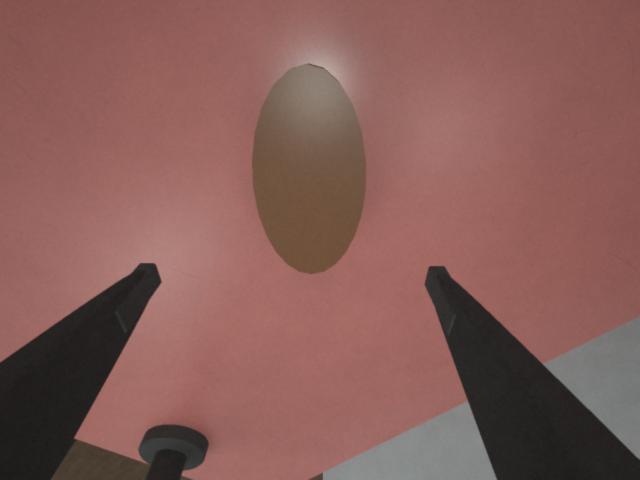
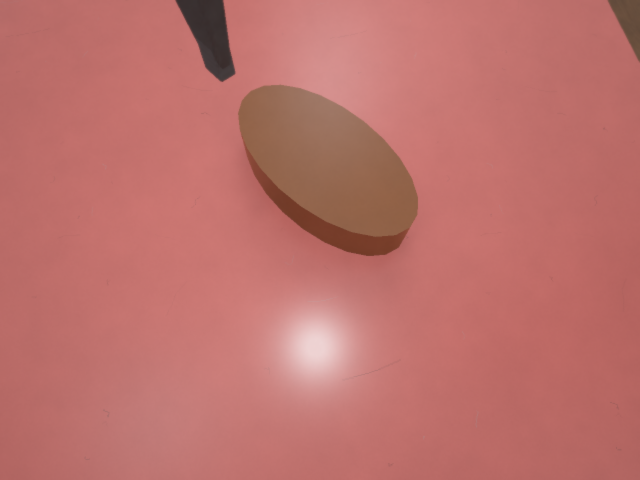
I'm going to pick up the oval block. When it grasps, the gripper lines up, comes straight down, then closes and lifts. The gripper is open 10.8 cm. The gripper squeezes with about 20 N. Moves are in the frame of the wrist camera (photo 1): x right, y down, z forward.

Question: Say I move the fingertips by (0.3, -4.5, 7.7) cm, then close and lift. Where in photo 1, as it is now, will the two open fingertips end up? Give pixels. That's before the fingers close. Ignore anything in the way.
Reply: (225, 192) and (389, 194)

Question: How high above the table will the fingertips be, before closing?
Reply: 3.6 cm

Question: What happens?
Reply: The fingers miss it, and close on air.
